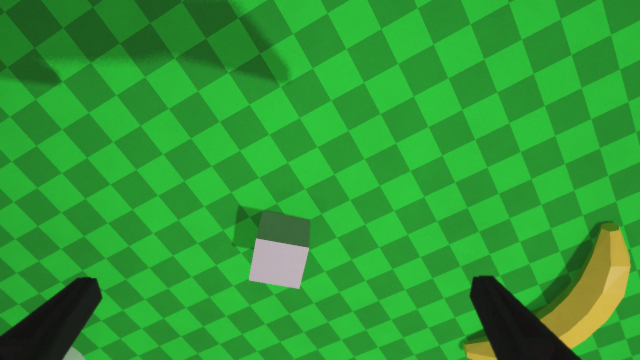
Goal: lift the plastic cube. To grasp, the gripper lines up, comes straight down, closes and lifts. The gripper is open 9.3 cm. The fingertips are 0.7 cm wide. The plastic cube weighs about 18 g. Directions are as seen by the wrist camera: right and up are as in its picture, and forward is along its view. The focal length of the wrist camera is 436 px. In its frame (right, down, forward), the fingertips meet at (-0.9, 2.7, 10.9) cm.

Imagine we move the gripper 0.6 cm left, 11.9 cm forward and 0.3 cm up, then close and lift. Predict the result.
A finger catches its edge, and pushes it aside.

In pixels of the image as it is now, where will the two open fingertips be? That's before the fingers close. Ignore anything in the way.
(202, 225) and (380, 224)
